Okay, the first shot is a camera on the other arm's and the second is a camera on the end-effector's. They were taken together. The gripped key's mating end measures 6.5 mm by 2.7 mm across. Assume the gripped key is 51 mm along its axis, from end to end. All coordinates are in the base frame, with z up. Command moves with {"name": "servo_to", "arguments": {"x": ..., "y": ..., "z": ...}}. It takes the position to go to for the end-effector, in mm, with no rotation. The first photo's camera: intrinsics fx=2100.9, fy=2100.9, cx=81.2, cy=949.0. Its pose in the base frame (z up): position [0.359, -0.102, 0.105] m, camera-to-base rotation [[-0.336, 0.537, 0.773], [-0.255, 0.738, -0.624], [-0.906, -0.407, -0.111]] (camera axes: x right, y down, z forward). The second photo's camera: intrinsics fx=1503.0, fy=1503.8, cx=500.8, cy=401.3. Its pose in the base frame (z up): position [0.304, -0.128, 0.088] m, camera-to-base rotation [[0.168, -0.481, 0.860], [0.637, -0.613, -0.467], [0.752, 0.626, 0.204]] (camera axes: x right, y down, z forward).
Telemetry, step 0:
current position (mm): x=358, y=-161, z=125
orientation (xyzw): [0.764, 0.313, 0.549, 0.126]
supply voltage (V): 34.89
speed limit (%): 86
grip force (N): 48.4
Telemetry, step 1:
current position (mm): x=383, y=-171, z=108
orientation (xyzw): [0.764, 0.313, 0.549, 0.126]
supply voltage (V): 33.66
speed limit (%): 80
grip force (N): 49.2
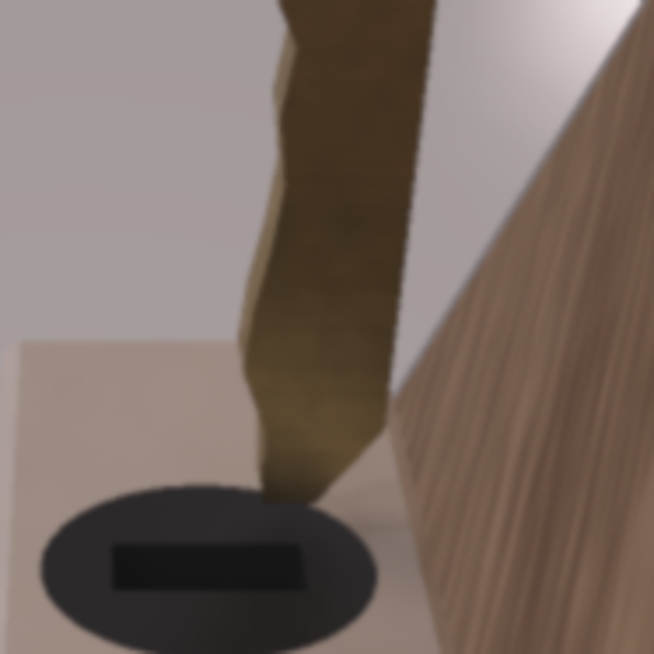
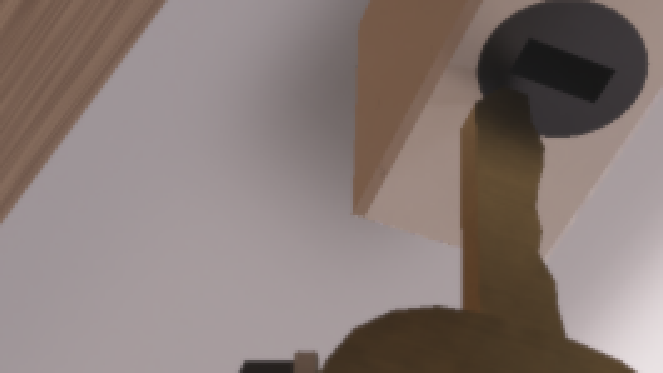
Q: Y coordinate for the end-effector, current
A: -171

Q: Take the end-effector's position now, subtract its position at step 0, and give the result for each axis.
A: x=25, y=-10, z=-17
